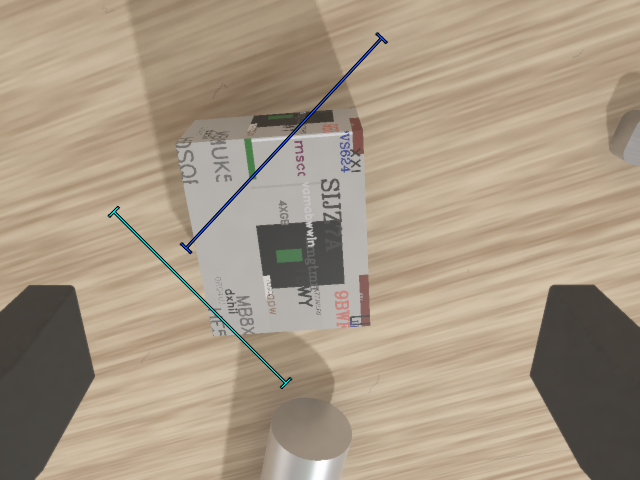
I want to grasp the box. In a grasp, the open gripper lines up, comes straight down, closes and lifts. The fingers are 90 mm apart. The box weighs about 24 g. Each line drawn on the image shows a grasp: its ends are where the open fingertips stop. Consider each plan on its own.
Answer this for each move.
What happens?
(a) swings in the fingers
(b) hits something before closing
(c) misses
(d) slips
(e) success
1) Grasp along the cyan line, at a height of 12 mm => d
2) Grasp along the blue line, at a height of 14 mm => b
